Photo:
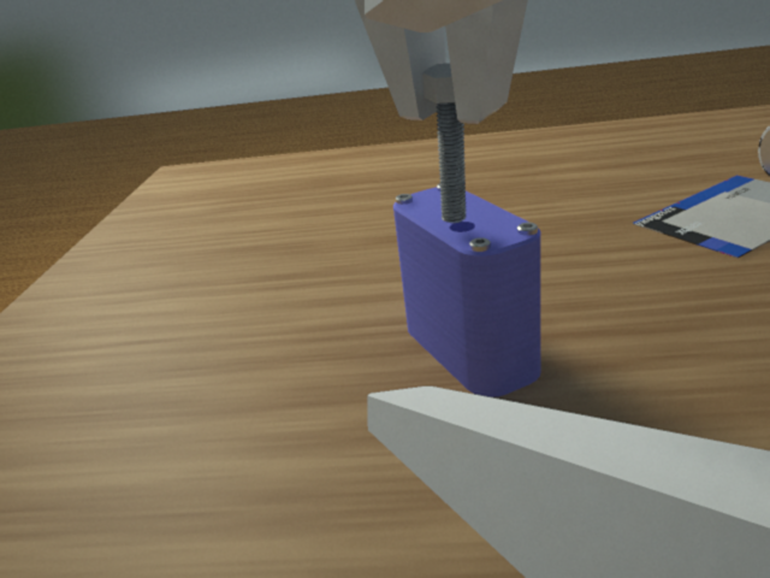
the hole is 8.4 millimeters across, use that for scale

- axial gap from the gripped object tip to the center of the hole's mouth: 5 mm
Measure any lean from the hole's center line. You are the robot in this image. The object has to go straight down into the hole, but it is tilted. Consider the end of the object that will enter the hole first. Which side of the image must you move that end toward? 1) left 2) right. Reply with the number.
2
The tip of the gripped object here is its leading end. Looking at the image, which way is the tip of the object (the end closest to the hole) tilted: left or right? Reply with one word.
left
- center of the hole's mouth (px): (462, 226)
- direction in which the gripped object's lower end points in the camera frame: [0.09, 0.83, 0.54]
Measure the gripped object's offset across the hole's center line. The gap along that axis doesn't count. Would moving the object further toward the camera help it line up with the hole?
No
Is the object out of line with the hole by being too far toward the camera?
Yes
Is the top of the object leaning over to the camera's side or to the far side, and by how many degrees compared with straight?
To the camera's side, 4 degrees.
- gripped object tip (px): (454, 217)
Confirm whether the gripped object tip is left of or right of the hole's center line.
left
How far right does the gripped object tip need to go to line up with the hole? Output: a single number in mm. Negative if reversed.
+2
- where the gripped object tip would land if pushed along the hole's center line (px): (454, 231)
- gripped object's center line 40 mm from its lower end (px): (449, 90)
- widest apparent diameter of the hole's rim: 26 px
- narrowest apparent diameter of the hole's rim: 11 px
